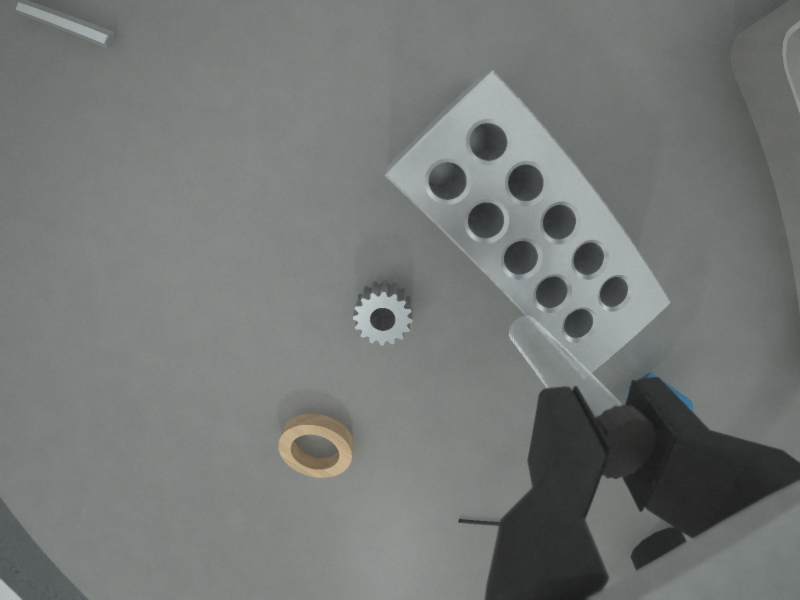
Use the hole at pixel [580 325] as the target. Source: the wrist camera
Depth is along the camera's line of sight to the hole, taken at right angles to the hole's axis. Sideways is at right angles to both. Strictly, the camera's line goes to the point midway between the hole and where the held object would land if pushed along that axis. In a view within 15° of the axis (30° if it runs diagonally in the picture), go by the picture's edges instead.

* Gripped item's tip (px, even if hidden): (523, 330)
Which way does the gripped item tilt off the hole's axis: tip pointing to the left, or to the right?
Left
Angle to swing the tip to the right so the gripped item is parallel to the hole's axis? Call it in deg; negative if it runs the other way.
7
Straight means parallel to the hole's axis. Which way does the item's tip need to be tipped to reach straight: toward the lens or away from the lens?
Toward the lens, by 7°.
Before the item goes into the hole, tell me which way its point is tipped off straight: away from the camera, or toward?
Away
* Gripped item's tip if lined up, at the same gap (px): (581, 326)
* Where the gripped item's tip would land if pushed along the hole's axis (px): (522, 328)
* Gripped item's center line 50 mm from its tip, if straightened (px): (568, 418)
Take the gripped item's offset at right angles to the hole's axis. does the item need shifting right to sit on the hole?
yes
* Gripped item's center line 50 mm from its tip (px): (576, 390)
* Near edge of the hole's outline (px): (573, 314)
